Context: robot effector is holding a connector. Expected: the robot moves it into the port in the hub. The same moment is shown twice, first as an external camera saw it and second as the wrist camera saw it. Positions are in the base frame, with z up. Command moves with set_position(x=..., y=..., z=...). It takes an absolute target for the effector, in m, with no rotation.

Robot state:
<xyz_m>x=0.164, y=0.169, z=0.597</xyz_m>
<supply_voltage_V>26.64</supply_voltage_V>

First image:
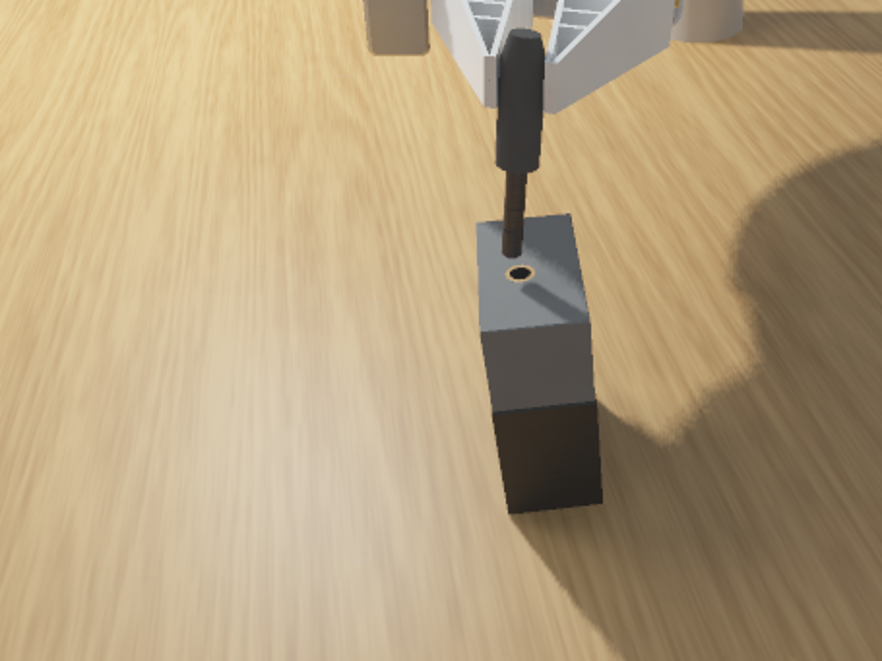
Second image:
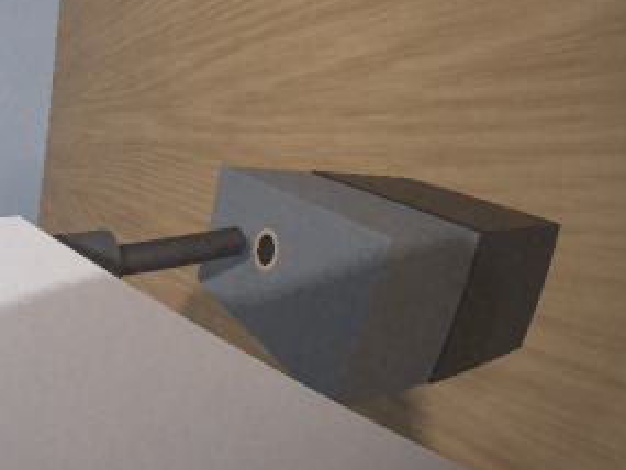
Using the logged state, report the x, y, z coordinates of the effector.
x=0.164, y=0.169, z=0.597
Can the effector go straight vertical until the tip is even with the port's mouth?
set_position(x=0.164, y=0.169, z=0.590)
